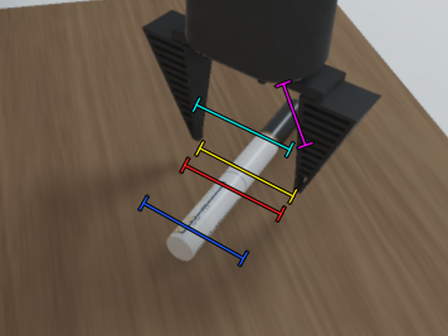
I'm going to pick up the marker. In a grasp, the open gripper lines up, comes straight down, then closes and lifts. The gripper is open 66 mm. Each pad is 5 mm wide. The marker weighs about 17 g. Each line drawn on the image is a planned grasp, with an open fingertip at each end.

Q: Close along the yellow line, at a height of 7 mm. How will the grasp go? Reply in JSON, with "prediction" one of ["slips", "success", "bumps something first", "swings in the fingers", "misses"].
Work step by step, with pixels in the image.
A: Open fingertips: [199, 148] and [293, 196]
Way in: clear.
The fingers overlap it by 9 mm from their tips.
Width at the pads: 16 mm
Once gripped, the pads press on it about 5° from head-on.
Weight: about 17 g
Center of mass: [244, 170], 0 mm horizontally from the middle of where it's gripped
The pads can hold that.
Answer: {"prediction": "success"}
